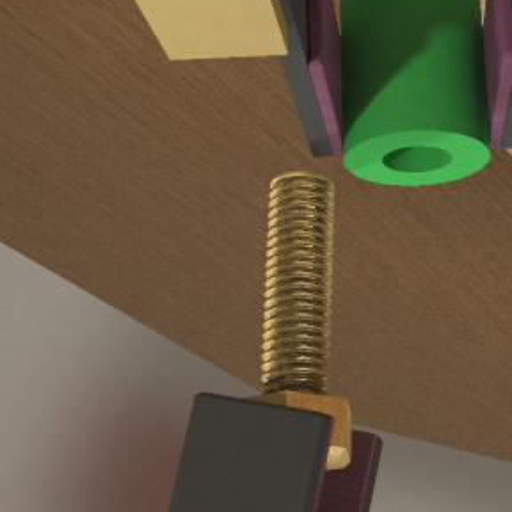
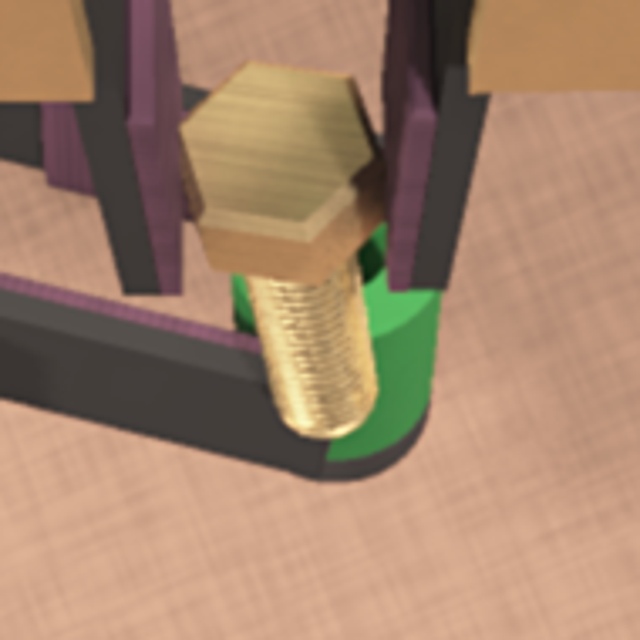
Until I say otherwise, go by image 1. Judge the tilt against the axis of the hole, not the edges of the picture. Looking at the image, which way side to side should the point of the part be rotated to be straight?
Left
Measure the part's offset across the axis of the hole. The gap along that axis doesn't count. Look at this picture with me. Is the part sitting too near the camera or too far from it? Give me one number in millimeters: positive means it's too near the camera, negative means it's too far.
-3.9 mm
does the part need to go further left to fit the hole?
no
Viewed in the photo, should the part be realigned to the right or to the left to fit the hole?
Right
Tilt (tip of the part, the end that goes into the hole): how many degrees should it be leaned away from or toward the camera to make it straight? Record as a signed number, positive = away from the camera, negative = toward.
-5.2°
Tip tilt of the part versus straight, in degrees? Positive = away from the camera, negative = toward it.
+5.2°
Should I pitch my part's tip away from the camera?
No.
